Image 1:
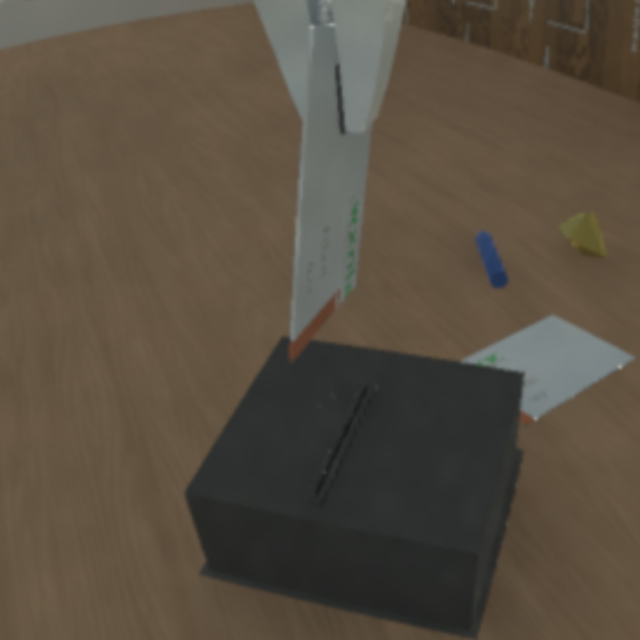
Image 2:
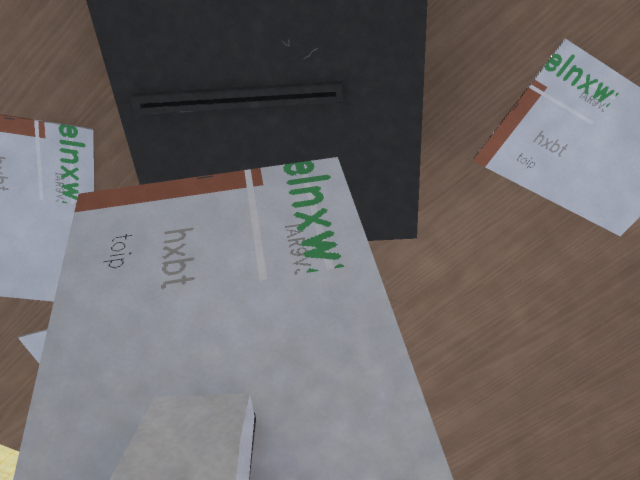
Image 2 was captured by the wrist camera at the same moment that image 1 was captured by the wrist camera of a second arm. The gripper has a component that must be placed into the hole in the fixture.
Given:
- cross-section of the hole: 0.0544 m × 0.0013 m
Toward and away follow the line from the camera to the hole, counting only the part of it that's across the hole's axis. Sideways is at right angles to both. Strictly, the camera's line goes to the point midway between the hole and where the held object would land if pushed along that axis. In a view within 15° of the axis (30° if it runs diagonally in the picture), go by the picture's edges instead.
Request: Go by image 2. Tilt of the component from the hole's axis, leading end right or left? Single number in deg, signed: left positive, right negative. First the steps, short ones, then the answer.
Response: Leading end at [211, 176]
50 mm back along its center line: [222, 370]
If it were straight, that would be at [156, 354]
The difference has a component of 68.8 px right
At about 7.07 px/mm, that's 68.8 / 7.07 = 9.7 mm
Its rear end leans asin(9.7 / 50) = 11° that way, so its leading end points left
Answer: 11
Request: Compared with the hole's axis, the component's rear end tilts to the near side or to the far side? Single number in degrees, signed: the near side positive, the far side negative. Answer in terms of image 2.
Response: -1
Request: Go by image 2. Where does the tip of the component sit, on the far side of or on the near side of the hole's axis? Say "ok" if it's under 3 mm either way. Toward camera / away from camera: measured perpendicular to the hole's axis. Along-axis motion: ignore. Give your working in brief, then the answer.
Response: Image 2: leading end at [211, 176], hole at [237, 100]
Image 1: leading end at [325, 320], hole at [343, 436]
Let g be the gap along the axis, d the offset away from image 2's camera, and s the offset to the right in image 2
s ≈ -0.7 mm
In image 2 it looks 16.5 mm out along the axis: 0.4 g + 0.91 d + 0.01 s = 16.5
In image 1 it looks 34.1 mm out along the axis: 0.73 g - 0.49 d + 0.47 s = 34.1
Solving: g = 45.8 mm, d = -2.0 mm
Answer: ok
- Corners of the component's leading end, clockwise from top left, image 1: [351, 286], [354, 287], [294, 360], [291, 359]
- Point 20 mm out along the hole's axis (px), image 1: [338, 389]
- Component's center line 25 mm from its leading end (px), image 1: [331, 240]
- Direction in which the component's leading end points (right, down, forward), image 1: [-0.09, 0.77, 0.63]
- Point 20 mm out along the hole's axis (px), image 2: [227, 132]
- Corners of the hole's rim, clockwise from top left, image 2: [143, 103], [332, 92], [332, 96], [144, 108]
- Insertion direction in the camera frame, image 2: [0.00, -0.60, 0.80]
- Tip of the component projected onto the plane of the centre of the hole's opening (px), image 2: [236, 92]
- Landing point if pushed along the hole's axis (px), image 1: [337, 434]
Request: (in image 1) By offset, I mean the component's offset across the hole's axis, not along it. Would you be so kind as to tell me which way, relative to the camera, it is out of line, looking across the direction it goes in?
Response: Away from the camera
